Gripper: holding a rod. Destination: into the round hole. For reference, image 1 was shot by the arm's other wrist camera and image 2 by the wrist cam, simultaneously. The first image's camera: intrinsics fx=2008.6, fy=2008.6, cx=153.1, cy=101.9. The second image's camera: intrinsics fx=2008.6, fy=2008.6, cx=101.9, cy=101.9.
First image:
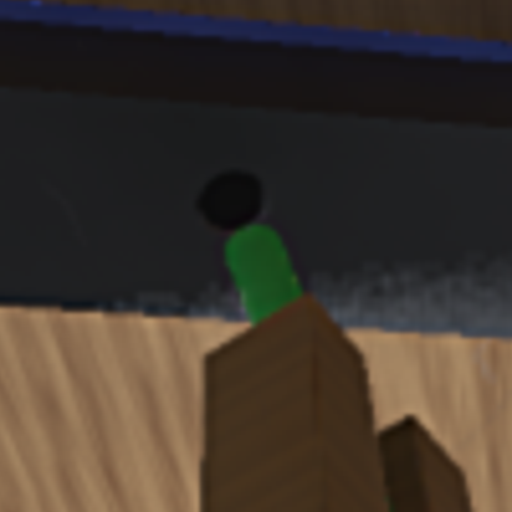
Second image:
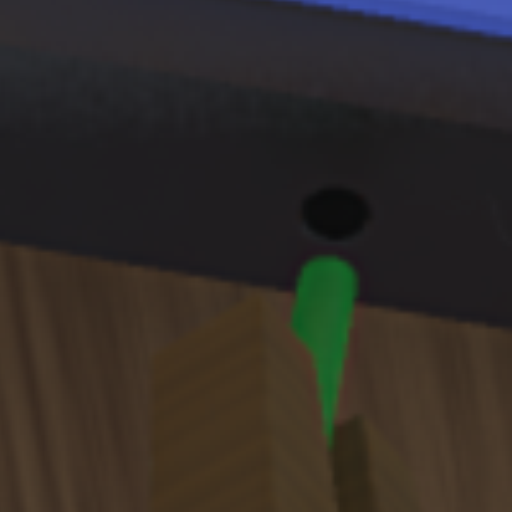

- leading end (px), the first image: (253, 248)
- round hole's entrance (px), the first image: (232, 203)
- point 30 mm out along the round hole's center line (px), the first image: (293, 405)
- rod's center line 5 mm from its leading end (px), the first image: (268, 288)
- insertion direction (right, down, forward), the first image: [-0.10, -0.42, 0.90]
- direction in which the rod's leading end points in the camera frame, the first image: [-0.20, -0.54, 0.82]
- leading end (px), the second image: (328, 282)
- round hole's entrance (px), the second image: (335, 216)
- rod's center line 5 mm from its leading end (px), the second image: (322, 314)
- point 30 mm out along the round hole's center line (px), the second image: (332, 472)
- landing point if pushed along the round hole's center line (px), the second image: (329, 219)
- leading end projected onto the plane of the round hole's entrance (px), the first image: (238, 199)

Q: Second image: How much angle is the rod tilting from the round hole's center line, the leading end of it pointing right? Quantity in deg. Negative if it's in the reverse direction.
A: 5

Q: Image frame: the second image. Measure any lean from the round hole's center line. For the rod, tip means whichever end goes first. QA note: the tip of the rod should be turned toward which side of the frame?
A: Left

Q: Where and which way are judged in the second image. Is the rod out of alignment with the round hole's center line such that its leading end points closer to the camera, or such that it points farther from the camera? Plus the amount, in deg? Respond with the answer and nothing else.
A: farther, 9°

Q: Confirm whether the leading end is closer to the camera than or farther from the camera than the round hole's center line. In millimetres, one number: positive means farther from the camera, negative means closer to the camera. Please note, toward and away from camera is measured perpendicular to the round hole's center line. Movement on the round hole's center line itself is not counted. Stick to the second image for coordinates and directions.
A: 0

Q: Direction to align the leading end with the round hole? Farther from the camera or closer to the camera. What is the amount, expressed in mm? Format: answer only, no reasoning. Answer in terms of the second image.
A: 0 mm

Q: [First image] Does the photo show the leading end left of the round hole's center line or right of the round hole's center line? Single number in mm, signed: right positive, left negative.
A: 1

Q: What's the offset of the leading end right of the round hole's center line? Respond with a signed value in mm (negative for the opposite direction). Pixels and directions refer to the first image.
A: 1

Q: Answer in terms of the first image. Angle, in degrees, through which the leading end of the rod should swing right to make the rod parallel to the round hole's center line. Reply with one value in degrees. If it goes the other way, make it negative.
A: 3
